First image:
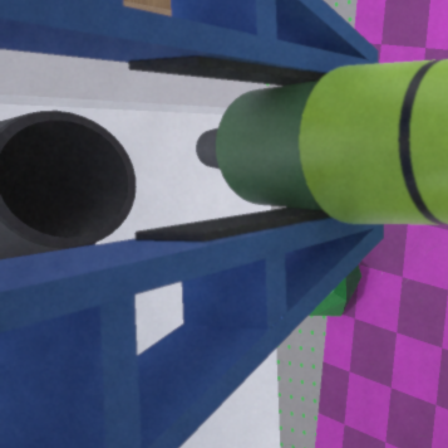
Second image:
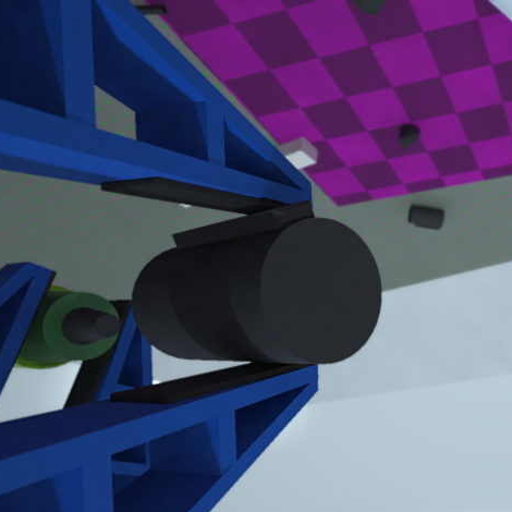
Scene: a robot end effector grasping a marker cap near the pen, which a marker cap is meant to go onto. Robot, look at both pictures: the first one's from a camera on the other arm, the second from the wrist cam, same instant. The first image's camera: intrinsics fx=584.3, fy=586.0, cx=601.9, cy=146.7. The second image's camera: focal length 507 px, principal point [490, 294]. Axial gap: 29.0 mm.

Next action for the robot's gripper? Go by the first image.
Swing the marker cap's back end 10° toward the top of the picture and 3° away from the viewer, pivoting on its leading end. Shift the marker cap 0.0036 m toward the top of the picture and 0.0029 m toward the viewer. Then guide it straight on.
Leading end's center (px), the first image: [68, 178]
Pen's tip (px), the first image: [212, 148]
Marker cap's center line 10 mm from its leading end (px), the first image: [15, 191]
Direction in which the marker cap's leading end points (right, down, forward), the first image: [0.96, -0.20, -0.20]
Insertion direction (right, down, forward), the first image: [0.97, -0.02, -0.24]
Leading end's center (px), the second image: [195, 302]
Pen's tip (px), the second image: [108, 325]
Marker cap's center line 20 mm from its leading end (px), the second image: [261, 296]
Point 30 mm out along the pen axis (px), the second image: [212, 324]
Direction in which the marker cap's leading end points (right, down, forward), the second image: [-0.83, 0.06, 0.55]
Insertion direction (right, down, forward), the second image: [-0.92, 0.03, 0.39]
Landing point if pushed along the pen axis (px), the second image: [94, 306]
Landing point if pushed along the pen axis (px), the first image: [232, 176]
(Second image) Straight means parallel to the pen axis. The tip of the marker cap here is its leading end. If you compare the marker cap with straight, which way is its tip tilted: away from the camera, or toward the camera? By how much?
Away from the camera, 11 degrees
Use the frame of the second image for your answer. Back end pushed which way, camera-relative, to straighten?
Away from the camera.
